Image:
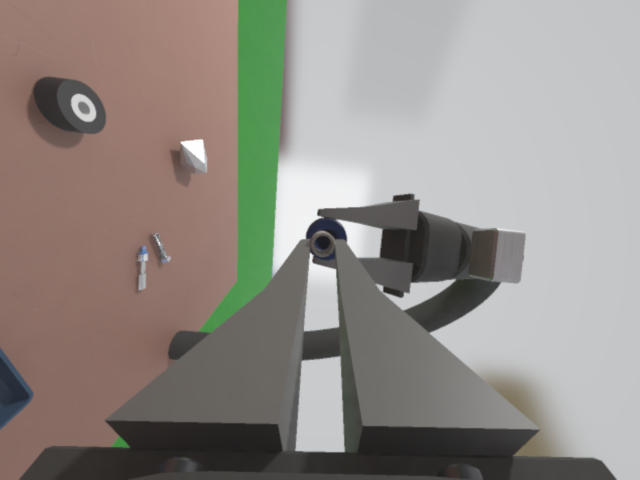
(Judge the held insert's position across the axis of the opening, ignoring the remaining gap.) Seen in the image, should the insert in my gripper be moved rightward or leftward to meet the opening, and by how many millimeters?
Rightward, 2.7 mm
